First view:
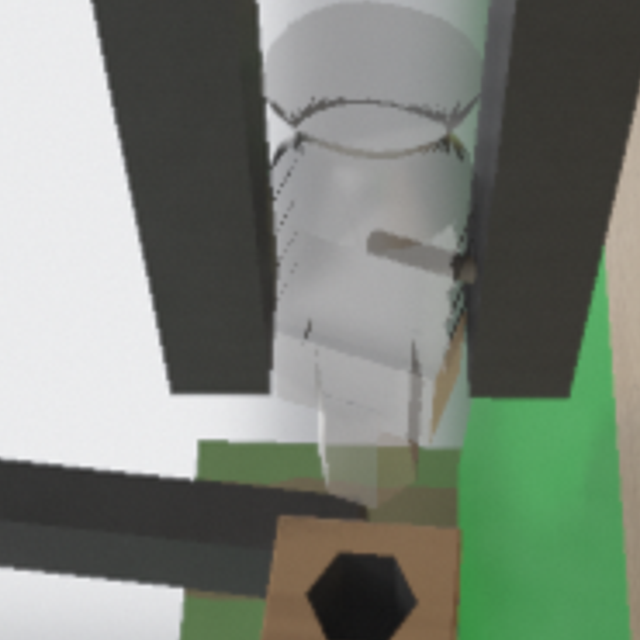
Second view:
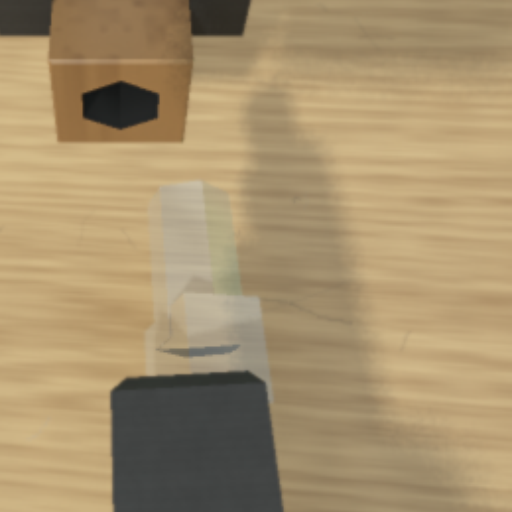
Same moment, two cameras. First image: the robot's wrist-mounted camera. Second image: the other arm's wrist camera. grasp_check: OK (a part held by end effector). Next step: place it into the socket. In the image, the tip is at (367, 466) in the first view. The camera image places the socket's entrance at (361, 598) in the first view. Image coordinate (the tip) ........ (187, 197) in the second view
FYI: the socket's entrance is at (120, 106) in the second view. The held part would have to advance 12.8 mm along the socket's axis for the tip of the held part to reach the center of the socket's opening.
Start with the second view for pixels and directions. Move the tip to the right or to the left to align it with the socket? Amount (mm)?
Left, 8.0 mm
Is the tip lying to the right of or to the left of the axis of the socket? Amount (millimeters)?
Right, 8.0 mm
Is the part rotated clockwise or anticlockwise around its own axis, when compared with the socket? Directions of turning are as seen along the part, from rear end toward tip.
Clockwise
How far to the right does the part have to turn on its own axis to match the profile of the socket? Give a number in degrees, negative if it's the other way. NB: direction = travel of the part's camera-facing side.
-14.9
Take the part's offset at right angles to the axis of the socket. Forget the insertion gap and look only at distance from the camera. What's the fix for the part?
Move it toward the camera.
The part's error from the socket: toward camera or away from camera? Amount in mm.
Away from camera, 0.7 mm.
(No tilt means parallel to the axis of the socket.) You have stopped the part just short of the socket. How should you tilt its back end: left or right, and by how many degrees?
Left, 1.6°
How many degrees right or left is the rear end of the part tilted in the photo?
1.6° right.
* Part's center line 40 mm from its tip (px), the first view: (370, 176)
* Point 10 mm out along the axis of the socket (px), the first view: (357, 554)
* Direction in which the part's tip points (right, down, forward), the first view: [0.00, 0.58, 0.81]
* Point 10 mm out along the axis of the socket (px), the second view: (120, 175)
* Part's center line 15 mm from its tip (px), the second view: (199, 328)
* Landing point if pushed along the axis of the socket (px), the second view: (181, 107)
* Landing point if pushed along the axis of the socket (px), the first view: (372, 527)
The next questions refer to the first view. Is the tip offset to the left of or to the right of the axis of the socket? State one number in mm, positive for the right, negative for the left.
1.7
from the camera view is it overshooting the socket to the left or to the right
to the right
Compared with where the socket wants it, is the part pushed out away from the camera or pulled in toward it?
Pushed out
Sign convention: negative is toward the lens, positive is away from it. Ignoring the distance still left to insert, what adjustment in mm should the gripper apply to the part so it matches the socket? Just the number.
-7.8
